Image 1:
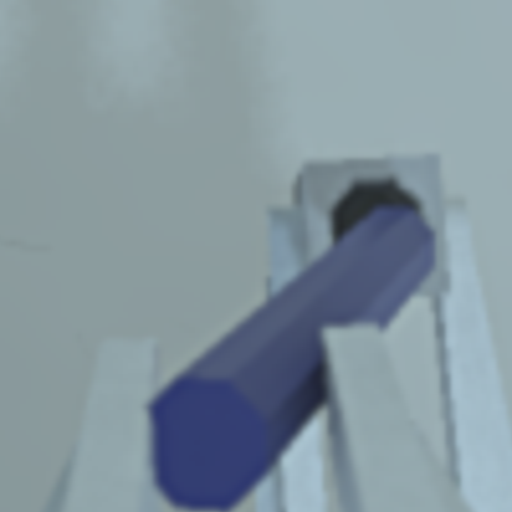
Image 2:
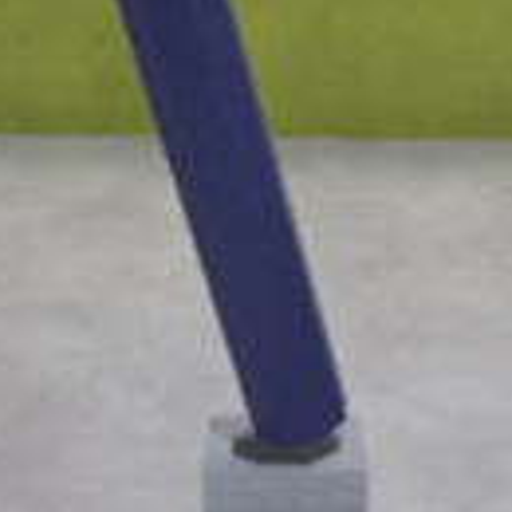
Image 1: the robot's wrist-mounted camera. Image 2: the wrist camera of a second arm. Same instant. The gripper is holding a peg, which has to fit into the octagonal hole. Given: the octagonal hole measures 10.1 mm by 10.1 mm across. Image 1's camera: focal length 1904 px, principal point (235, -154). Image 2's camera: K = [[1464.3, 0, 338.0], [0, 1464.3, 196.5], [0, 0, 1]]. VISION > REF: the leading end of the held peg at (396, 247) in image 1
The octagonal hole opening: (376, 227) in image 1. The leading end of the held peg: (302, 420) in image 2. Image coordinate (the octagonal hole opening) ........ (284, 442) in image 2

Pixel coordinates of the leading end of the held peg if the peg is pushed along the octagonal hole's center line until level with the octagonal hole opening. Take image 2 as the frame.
(302, 451)
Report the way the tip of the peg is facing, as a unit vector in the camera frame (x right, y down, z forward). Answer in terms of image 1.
[0.24, 0.05, 0.97]
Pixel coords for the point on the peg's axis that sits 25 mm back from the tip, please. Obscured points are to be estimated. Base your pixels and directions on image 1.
(356, 288)
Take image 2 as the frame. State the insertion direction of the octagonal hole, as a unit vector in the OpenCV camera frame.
[0.01, 0.98, 0.20]
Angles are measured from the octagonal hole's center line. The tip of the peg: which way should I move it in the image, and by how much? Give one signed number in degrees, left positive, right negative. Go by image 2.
14°
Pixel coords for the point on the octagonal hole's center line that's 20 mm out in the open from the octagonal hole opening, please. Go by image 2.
(281, 241)
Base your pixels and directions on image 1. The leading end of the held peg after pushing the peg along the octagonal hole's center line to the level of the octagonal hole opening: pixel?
(393, 248)
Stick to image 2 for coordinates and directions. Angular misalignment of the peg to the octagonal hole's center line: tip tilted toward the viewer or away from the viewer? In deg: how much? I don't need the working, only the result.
10° away
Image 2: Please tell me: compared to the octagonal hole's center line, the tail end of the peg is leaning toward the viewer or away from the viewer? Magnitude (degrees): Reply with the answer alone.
10° toward
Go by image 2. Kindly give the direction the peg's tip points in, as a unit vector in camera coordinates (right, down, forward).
[0.25, 0.90, 0.37]
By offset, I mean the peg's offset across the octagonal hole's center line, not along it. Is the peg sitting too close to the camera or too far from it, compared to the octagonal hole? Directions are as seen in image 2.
Too close
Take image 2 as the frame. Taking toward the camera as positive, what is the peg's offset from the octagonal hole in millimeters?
2 mm
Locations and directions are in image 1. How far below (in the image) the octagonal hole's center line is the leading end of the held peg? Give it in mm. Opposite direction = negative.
2
